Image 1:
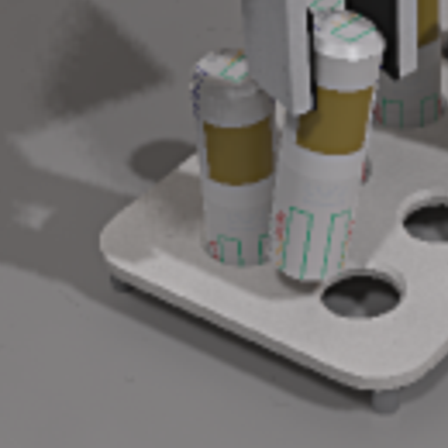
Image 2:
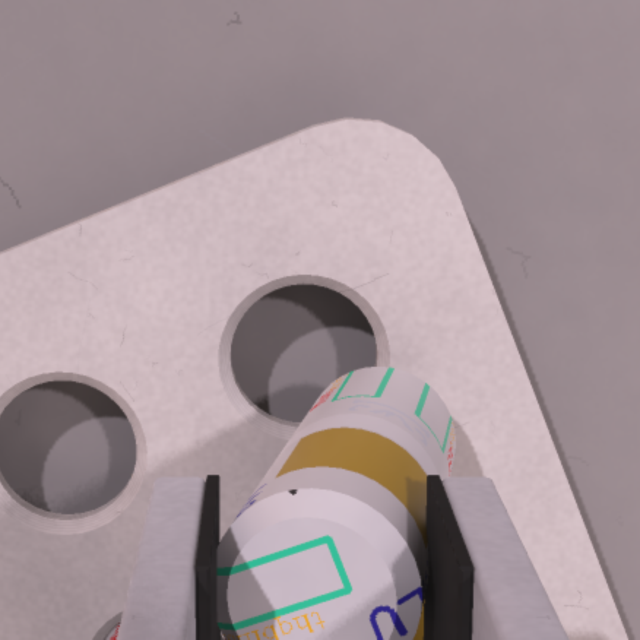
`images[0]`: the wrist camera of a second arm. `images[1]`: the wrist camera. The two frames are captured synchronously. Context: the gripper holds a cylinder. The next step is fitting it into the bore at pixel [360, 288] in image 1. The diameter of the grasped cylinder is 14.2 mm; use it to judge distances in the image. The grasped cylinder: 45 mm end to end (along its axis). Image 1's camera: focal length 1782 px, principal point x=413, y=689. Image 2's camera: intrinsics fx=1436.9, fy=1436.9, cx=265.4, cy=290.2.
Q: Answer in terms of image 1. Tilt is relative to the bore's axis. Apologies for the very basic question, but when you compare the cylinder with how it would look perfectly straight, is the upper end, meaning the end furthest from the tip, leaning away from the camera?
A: Yes
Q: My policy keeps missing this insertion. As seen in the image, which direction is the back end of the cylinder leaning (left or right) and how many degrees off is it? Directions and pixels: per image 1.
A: Right, 10 degrees
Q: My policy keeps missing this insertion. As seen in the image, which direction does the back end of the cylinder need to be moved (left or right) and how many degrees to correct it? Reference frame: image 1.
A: Left, 10 degrees
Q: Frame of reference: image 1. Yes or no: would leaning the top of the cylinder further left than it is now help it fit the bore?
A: yes
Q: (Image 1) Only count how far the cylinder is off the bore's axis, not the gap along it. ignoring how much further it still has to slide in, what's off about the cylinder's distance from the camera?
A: it's too far
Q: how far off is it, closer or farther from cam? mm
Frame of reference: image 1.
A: farther, 2 mm
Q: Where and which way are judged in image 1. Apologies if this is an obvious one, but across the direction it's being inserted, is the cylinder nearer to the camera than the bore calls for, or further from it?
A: further
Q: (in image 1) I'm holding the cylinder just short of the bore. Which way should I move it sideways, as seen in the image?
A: Right.
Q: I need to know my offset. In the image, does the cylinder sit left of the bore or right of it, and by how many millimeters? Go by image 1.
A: Left of it, 10 mm
